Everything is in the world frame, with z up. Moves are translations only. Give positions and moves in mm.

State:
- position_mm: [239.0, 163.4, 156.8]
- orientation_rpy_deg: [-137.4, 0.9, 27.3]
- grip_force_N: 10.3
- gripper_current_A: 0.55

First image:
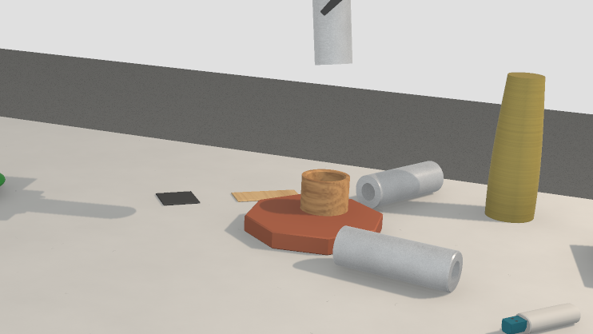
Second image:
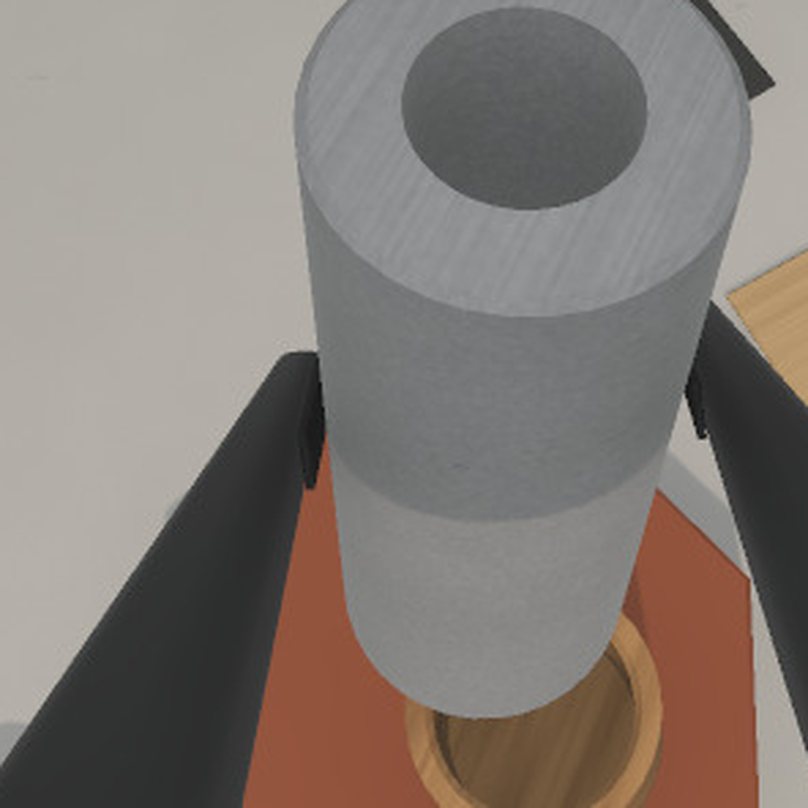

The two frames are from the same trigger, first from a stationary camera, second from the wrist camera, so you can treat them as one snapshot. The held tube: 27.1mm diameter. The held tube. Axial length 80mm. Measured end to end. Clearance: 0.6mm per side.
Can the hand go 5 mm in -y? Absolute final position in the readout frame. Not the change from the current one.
[239.0, 158.4, 156.8]
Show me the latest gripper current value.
0.55 A
